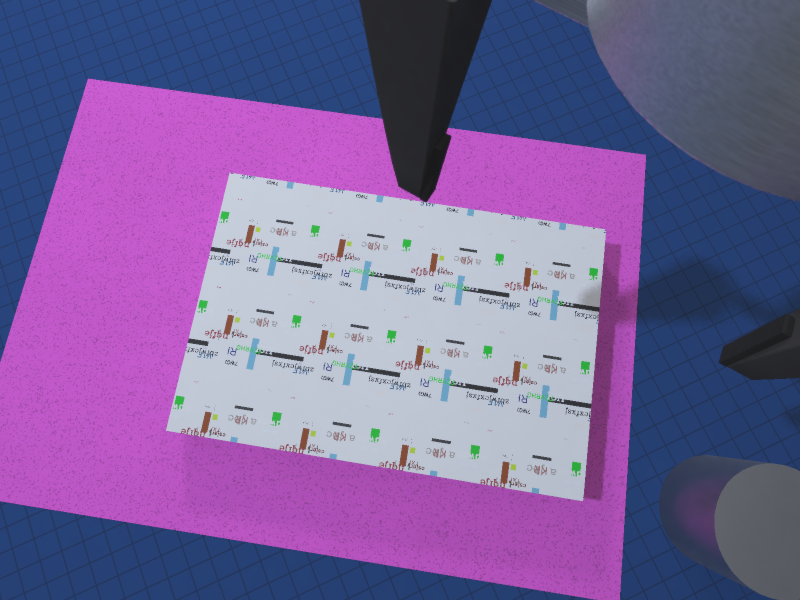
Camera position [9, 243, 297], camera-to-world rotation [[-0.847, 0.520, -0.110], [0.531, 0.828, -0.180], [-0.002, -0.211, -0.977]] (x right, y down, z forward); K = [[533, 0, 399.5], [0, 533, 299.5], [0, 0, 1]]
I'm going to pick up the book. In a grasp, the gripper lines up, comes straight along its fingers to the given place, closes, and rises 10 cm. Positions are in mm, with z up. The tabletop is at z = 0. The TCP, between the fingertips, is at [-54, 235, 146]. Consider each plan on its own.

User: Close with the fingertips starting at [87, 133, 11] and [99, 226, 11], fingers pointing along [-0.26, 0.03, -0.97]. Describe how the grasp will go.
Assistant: It slips out as the fingers close.

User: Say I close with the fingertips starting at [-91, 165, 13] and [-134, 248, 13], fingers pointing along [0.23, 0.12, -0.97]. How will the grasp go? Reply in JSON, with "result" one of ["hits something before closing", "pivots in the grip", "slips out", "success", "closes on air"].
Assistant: {"result": "slips out"}

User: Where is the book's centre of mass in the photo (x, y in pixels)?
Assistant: [394, 329]

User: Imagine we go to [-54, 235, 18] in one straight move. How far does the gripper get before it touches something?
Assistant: About 123 mm
